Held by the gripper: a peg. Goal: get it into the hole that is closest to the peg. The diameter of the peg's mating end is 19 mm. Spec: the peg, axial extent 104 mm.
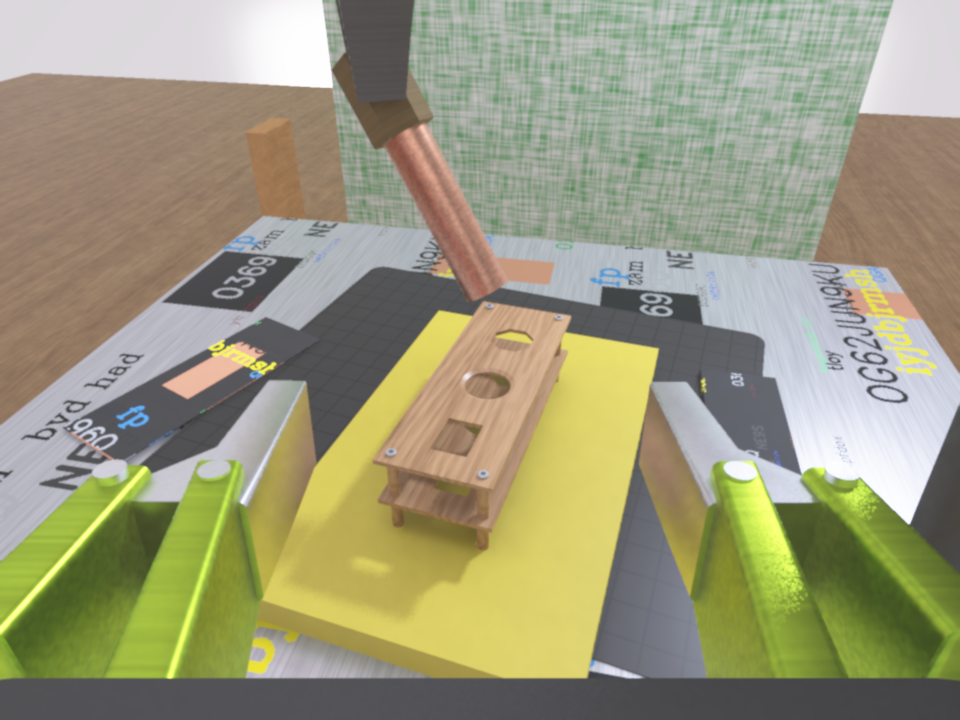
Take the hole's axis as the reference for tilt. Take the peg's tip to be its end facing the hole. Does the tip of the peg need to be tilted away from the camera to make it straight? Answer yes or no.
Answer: yes
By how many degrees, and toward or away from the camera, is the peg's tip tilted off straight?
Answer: 19.0 degrees, toward the camera.
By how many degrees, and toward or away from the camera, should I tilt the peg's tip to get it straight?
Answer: 19.0 degrees, away from the camera.
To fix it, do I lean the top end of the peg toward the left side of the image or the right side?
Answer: Right side
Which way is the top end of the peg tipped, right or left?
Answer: It's tipped left.
